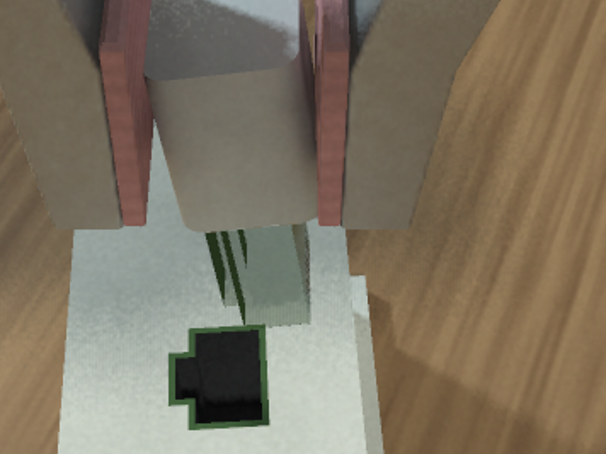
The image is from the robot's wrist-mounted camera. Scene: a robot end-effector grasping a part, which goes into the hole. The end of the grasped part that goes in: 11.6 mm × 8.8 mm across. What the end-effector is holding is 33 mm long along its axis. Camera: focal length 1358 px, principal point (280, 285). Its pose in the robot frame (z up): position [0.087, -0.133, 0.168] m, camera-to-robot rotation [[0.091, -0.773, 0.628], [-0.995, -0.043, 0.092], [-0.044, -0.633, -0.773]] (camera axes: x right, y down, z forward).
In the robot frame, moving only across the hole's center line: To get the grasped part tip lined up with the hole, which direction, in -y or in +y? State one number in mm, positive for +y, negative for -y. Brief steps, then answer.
Move right ≈ -6.3 mm, along [0.18, -0.98, 0.00]
Move away from the camera ≈ -0.3 mm, along [0.98, 0.18, 0.00]
y: -6.3 × -0.98 + -0.3 × 0.18 = 6.1 mm
Final answer: +6.1
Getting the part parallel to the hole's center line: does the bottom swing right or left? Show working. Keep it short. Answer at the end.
Bottom at (278, 285)
30 mm back along its center line: (228, 50)
If it were straight, that would be at (262, 62)
The difference has a component of 32.5 px left
At about 11.69 px/mm, that's 32.5 / 11.69 = 2.8 mm
Its upper end leans asin(2.8 / 30) = 5° that way, so its bottom points right
Final answer: Left
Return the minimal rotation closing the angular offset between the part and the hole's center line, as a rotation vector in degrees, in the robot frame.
[6, -3, 0]
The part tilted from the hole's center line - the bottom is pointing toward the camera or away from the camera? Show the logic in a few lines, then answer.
Bottom at (278, 285)
30 mm back along its center line: (228, 50)
If it were straight, that would be at (262, 62)
The difference has a component of 16.6 px away from the camera
At about 7.77 px/mm, that's 16.6 / 7.77 = 2.1 mm
Its upper end leans asin(2.1 / 30) = 4° that way, so its bottom points toward the camera
Final answer: Toward
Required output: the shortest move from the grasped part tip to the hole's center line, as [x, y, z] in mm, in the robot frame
[-1.5, 6.1, 0.0]
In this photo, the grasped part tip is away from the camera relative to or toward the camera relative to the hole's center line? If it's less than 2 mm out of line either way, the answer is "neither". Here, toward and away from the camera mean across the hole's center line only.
neither
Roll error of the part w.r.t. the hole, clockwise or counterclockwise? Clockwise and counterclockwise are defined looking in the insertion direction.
Clockwise
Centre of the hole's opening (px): (227, 375)
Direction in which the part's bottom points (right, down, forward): [0.14, 0.67, 0.72]
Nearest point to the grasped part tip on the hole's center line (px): (217, 293)
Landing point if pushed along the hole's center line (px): (284, 367)
